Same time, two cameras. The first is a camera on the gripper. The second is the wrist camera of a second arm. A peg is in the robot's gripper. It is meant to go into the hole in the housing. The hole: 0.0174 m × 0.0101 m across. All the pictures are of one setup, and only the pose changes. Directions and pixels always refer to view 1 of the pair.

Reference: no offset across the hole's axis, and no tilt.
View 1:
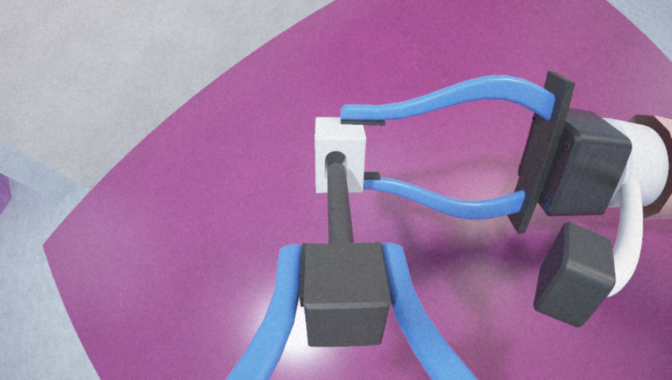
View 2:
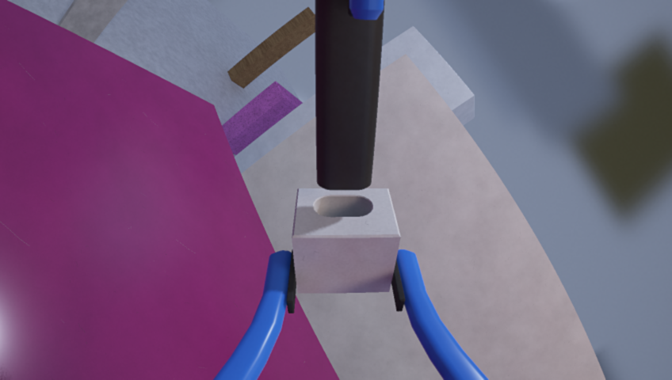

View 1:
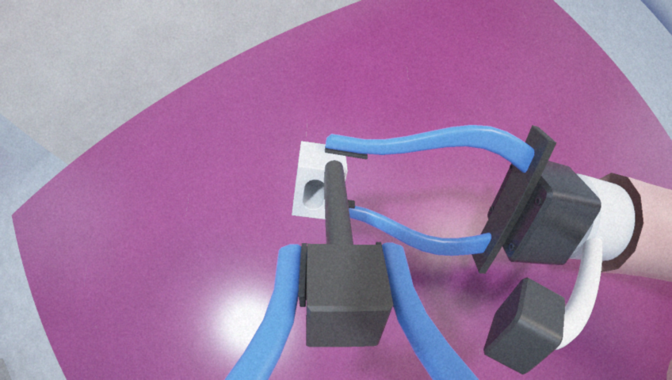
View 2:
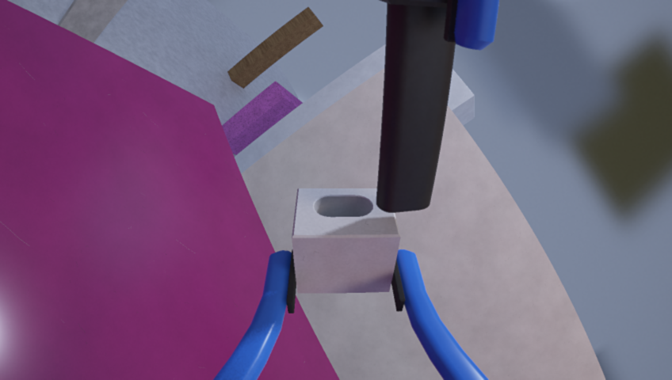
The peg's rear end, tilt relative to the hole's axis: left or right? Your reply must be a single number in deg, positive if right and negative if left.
1.1
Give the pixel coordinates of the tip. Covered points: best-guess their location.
(333, 173)
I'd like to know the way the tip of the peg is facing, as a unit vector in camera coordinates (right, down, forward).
[-0.05, -0.59, 0.81]

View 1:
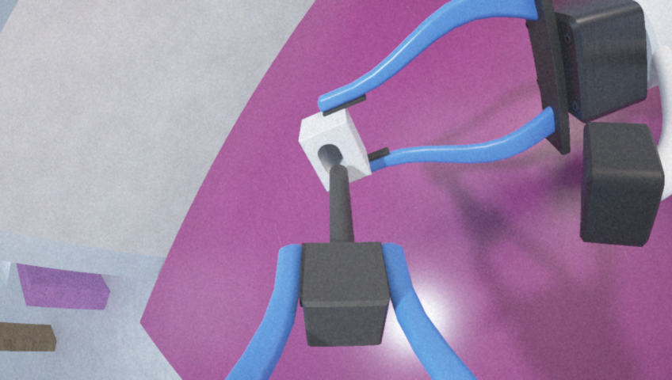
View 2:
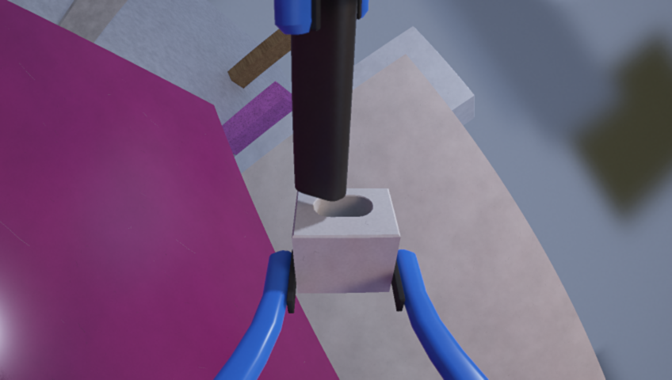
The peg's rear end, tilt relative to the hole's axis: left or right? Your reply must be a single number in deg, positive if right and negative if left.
-0.6
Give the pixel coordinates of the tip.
(338, 178)
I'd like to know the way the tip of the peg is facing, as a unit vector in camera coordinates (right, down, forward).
[-0.02, -0.54, 0.84]

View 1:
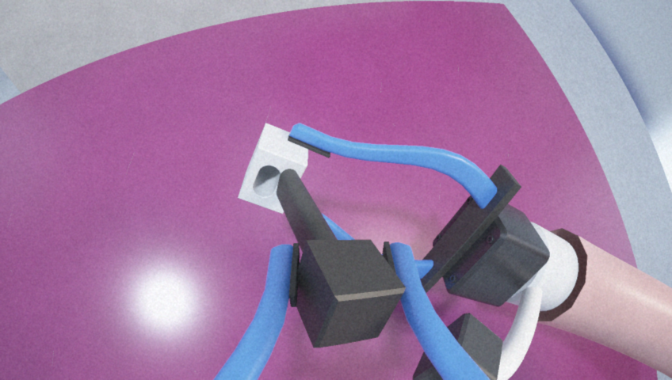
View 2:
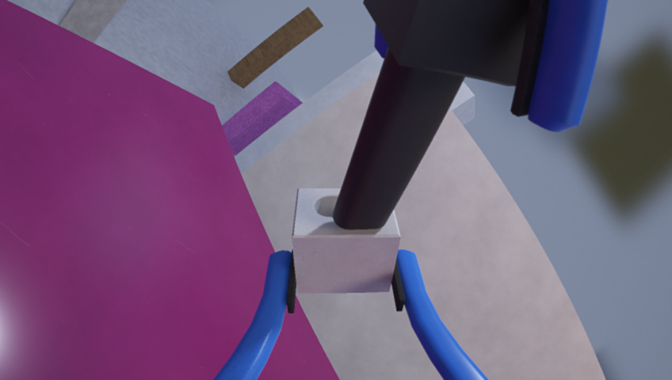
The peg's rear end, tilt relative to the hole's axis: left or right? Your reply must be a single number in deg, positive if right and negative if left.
17.7
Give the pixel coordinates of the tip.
(286, 183)
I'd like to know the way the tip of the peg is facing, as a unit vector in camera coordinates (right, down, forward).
[-0.37, -0.50, 0.78]
